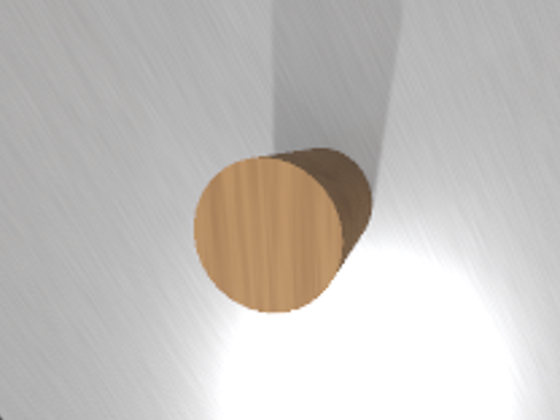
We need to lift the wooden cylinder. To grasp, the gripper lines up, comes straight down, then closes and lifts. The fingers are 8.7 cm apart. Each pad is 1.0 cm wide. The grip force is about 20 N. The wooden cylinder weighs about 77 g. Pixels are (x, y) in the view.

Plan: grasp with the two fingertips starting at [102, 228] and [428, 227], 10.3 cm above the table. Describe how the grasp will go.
It's held firmly, and lifts cleanly.
